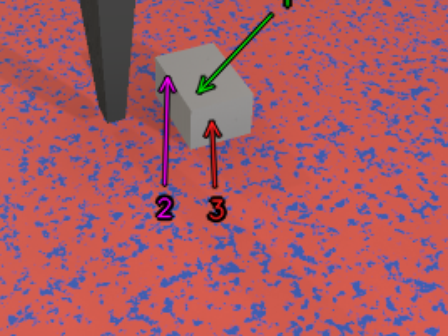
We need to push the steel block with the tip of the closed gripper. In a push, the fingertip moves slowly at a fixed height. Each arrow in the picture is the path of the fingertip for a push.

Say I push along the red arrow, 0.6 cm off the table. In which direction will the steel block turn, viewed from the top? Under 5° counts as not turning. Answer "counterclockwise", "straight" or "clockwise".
straight
